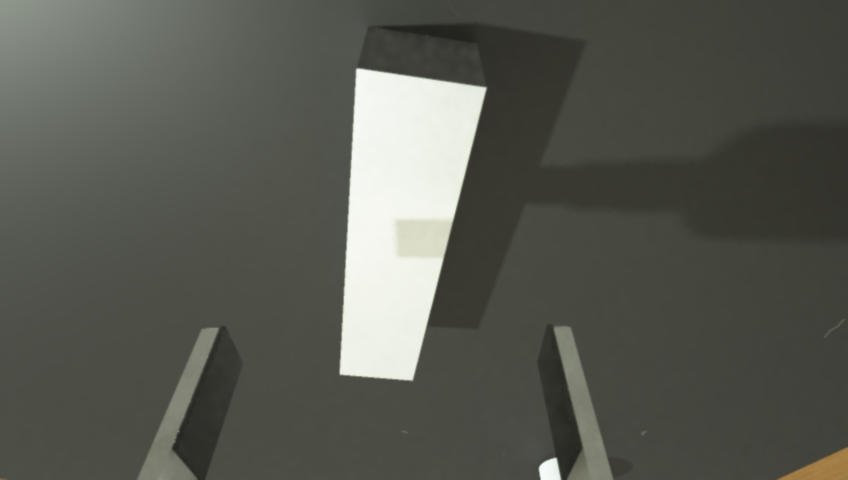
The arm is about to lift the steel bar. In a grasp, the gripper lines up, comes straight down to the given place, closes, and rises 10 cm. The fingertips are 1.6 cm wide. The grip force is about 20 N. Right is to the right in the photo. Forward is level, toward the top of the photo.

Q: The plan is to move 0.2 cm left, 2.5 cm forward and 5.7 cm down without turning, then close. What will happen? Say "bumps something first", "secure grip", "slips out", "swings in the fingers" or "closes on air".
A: swings in the fingers

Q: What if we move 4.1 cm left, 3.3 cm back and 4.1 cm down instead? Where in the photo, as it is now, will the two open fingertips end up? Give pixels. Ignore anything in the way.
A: (180, 302) and (390, 301)

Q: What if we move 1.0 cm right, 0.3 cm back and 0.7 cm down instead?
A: (284, 329) and (572, 328)

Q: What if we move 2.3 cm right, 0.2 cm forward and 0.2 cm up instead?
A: (327, 349) and (642, 348)

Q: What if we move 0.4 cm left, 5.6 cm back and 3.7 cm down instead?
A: (294, 348) and (489, 347)
